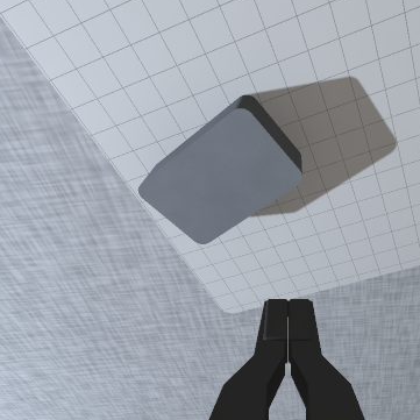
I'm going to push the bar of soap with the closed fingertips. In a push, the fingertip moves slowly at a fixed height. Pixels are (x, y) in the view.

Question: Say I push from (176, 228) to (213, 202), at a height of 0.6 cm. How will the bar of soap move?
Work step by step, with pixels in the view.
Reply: In the view, it goes mostly right.
The center of mass is at (223, 174). Projected to the push's height, it's at (225, 169).
The push's line passes below the center of mass.
Pushing right, below the center of mass, turns it counterclockwise.
Answer: It slides, and turns counterclockwise by about 15° (seen from above).
